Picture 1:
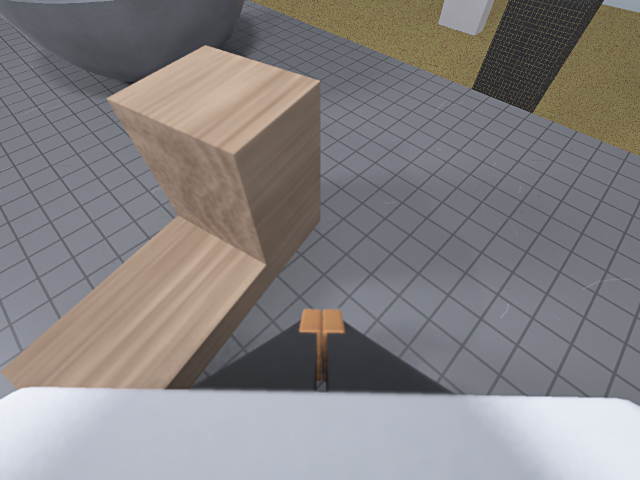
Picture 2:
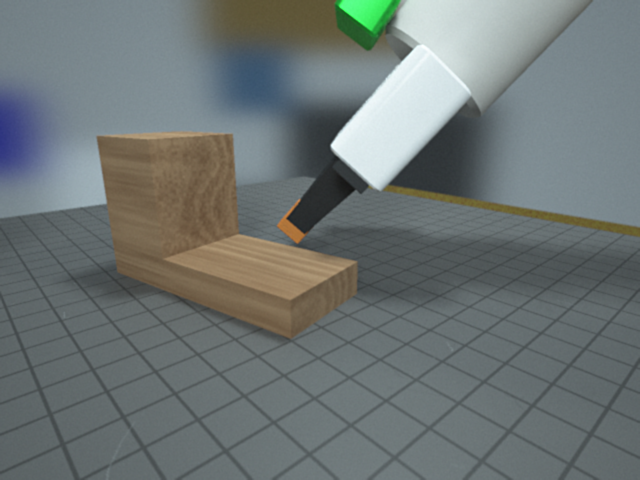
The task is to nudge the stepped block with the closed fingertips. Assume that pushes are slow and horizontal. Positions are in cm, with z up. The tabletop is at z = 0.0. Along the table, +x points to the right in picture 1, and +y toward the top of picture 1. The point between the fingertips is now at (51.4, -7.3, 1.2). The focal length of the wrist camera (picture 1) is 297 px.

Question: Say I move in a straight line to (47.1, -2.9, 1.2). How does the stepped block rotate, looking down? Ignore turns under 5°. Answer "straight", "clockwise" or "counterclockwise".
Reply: straight

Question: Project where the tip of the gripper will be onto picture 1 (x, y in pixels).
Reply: (229, 237)
